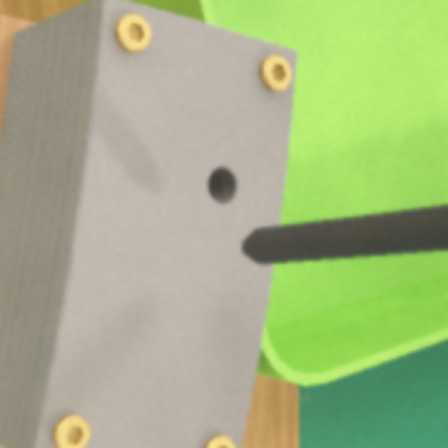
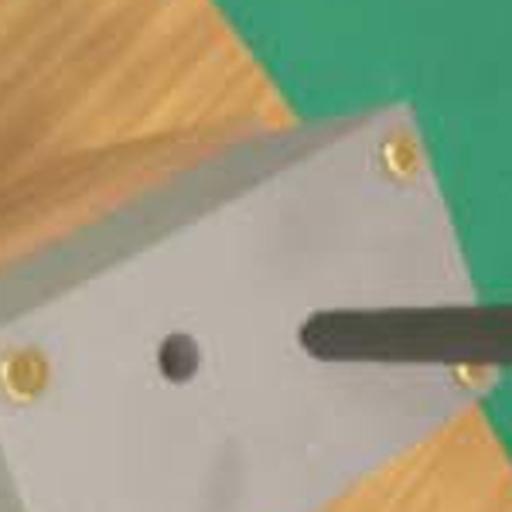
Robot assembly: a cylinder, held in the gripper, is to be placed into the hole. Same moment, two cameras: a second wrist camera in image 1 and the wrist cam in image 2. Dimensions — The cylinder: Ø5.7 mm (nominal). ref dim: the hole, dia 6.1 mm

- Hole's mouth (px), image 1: (222, 185)
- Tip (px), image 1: (248, 247)
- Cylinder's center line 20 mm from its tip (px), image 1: (330, 239)
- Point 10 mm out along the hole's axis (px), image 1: (255, 183)
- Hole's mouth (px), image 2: (180, 358)
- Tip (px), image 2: (308, 335)
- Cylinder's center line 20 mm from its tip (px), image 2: (402, 335)
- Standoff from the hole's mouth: 13.1 mm
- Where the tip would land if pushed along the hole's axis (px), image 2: (247, 335)
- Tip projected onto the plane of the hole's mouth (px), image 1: (205, 245)

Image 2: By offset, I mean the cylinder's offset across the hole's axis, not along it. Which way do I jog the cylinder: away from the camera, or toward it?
toward

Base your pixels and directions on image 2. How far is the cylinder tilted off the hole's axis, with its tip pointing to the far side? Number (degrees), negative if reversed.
5

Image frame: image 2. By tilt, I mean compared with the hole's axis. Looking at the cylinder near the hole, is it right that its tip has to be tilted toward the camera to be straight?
Yes

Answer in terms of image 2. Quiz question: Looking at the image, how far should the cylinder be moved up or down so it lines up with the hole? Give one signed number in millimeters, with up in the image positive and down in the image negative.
-2.8 mm
